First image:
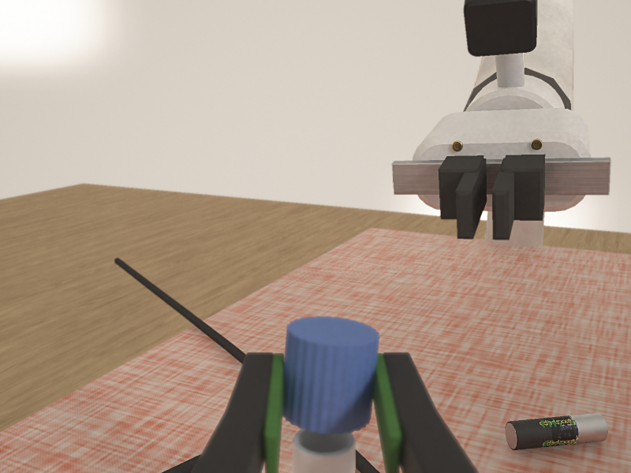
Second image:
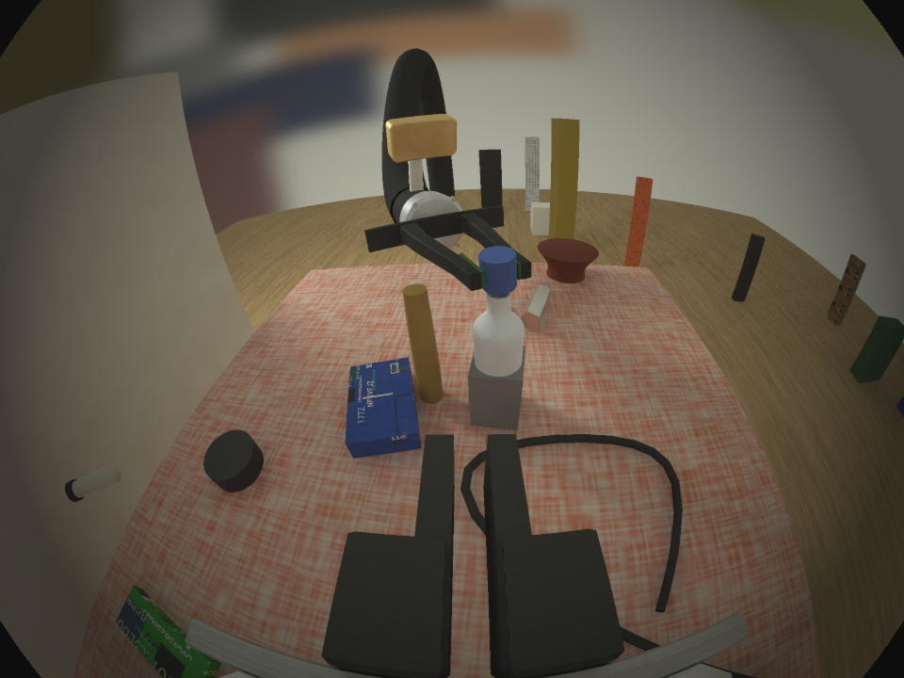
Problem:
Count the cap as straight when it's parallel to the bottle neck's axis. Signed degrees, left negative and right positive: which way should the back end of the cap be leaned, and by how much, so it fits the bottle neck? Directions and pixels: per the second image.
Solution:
+3°
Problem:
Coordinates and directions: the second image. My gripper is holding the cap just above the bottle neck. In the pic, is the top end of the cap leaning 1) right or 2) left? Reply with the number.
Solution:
2
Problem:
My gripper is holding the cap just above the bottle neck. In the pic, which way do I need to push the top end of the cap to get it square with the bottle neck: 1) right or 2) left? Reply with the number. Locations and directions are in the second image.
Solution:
1
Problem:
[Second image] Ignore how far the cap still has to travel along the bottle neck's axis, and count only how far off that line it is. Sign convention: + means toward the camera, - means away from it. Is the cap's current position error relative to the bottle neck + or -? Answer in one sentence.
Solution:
The error is +.
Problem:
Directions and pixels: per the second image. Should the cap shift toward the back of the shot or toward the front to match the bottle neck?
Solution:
Toward the back
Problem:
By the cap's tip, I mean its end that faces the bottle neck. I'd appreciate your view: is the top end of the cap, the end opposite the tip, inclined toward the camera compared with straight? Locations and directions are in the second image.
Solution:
Yes
